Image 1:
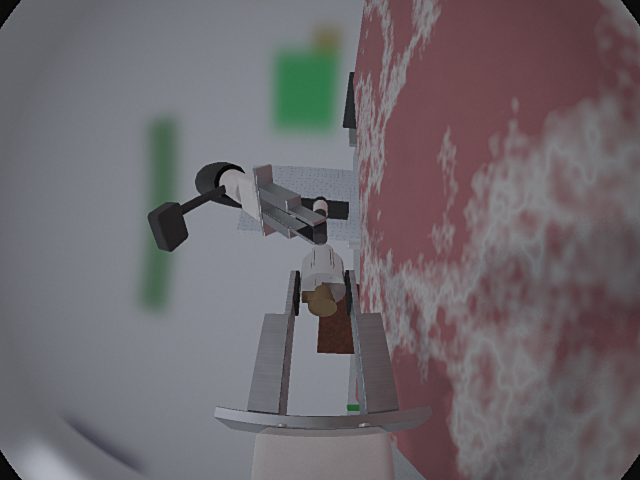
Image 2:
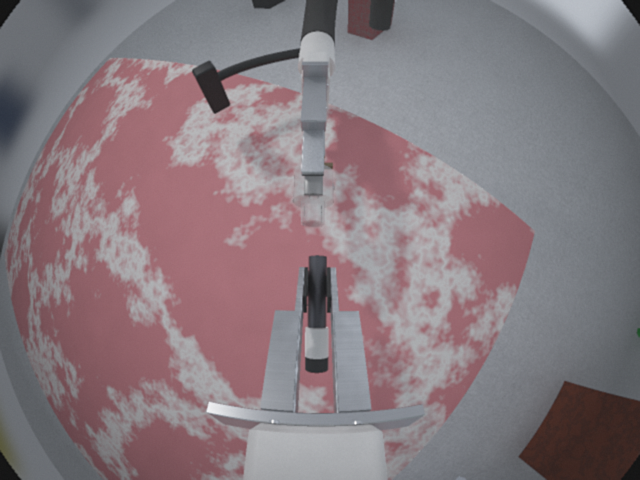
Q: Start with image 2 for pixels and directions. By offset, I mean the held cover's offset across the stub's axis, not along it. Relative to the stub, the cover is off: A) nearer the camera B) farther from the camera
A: B
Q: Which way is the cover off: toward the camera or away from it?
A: Away from the camera, 2 mm.
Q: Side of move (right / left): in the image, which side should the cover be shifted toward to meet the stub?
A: Right
